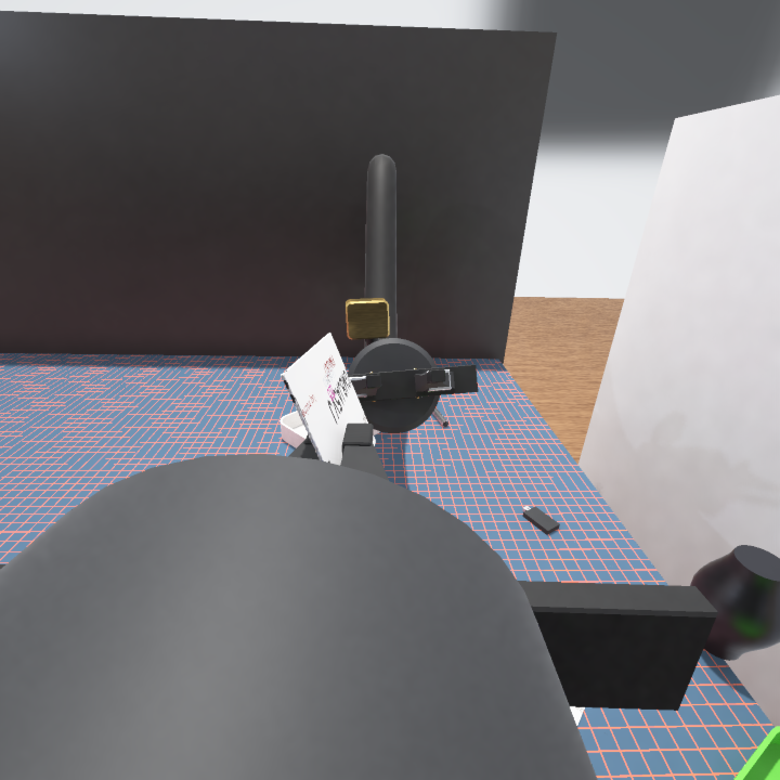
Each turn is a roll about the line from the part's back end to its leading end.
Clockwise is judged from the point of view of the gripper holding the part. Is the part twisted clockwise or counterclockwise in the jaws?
Counterclockwise
